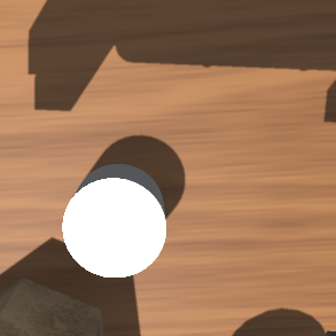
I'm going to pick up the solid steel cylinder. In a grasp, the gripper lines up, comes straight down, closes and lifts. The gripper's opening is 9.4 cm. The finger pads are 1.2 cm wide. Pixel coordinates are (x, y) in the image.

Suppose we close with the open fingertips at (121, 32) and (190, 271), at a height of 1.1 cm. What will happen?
A finger catches its edge, and pushes it aside.
